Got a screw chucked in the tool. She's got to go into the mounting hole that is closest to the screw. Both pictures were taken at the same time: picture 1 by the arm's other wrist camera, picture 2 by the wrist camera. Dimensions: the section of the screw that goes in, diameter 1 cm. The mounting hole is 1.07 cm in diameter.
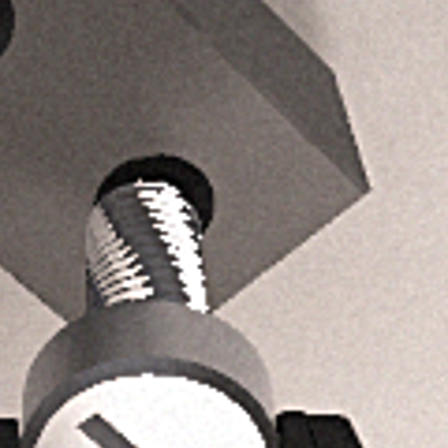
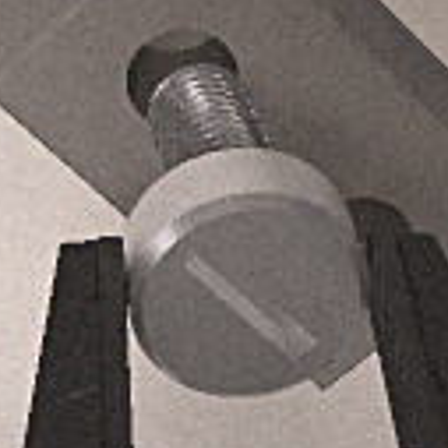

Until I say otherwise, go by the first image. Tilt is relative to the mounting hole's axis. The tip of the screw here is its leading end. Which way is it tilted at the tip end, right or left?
right
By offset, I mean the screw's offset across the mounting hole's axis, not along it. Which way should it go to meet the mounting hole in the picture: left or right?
Right
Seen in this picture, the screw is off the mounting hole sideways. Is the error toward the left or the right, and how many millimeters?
Toward the left, 1.2 mm
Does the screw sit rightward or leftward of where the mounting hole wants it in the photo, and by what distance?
Leftward, 1.2 mm
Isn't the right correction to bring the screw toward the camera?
No
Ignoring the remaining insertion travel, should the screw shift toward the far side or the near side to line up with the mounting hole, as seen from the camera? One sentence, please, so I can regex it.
It should shift toward the far side.
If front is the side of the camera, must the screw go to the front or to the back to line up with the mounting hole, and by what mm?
To the back, 0.9 mm.
